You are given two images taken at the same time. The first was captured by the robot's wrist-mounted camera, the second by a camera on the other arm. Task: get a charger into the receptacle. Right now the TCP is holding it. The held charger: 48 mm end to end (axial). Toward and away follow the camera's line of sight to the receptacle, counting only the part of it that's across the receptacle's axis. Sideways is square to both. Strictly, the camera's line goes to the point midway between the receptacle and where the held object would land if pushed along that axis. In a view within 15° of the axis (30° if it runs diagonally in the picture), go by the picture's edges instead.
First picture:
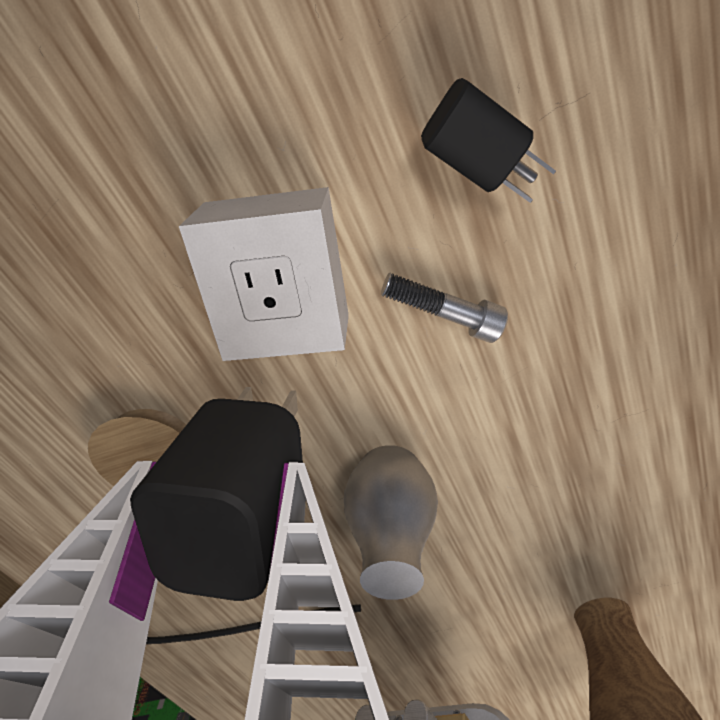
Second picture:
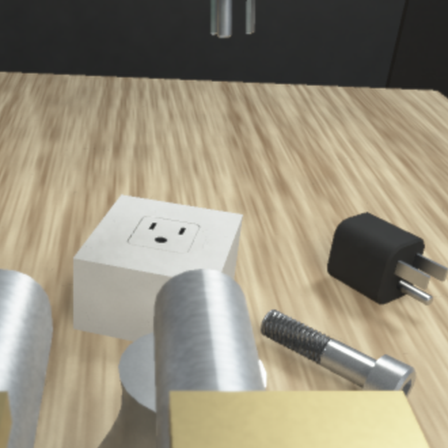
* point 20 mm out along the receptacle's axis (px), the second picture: (167, 189)
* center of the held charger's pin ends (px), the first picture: (274, 413)
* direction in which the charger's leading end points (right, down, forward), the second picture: [0.04, 0.91, 0.42]
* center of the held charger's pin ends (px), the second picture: (228, 35)
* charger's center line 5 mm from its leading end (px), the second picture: (229, 19)
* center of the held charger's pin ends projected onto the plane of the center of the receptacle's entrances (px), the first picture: (309, 288)
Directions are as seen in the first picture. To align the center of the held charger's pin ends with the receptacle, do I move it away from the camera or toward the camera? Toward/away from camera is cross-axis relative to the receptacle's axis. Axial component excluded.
away
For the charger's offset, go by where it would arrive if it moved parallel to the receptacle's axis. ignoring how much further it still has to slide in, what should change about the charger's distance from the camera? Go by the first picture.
make it farther
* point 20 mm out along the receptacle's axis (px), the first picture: (256, 312)
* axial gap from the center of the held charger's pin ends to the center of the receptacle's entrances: 82 mm
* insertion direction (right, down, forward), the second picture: [-0.05, 0.85, 0.53]
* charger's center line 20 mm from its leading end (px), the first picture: (248, 458)
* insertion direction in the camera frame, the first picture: [0.04, -0.54, 0.84]
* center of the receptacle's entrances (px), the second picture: (164, 233)
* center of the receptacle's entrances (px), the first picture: (266, 289)
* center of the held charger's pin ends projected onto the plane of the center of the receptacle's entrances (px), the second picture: (206, 242)
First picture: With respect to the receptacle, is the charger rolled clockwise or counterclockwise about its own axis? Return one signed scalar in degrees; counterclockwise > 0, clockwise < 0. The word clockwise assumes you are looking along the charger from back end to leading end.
-6
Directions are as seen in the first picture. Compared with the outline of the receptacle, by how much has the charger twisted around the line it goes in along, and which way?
Clockwise, 6°.
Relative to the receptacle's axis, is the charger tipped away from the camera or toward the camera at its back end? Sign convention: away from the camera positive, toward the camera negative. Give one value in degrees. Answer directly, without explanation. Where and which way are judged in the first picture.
-1
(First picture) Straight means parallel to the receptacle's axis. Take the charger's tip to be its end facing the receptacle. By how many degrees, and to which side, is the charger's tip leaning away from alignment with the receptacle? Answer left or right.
9 degrees, right
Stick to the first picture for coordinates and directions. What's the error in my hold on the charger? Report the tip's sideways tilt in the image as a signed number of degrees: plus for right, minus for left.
9°
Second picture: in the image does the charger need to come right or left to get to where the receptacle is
left
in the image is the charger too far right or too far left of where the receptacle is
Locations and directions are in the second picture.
too far right
